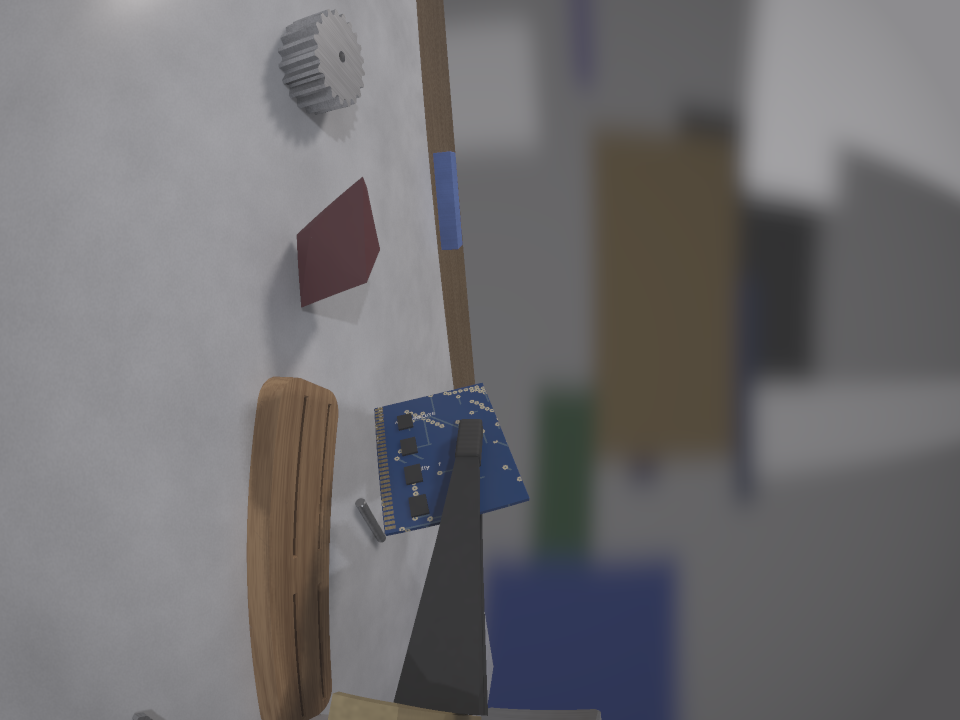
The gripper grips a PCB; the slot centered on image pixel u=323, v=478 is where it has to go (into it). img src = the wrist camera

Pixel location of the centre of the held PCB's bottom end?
(378, 464)

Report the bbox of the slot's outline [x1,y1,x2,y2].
[318, 406, 331, 547]

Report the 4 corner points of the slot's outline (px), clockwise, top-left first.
(328, 406), (331, 407), (321, 547), (318, 547)

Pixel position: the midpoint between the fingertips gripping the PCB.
(472, 433)

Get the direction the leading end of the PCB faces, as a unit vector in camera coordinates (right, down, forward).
[-0.96, 0.23, -0.13]

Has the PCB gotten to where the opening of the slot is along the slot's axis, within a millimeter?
No

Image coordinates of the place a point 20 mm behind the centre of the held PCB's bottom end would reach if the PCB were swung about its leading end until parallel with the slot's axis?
(427, 468)

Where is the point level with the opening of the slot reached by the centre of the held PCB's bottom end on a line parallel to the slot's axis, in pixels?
(313, 456)

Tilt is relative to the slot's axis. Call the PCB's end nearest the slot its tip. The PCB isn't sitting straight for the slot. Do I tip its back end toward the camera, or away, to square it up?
Toward

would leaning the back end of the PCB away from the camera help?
no

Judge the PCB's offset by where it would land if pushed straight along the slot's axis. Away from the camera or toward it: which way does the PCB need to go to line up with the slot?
away

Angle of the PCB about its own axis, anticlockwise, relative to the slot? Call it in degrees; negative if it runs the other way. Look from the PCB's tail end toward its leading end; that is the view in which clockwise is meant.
-37

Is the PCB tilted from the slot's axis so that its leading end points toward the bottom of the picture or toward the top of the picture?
Down
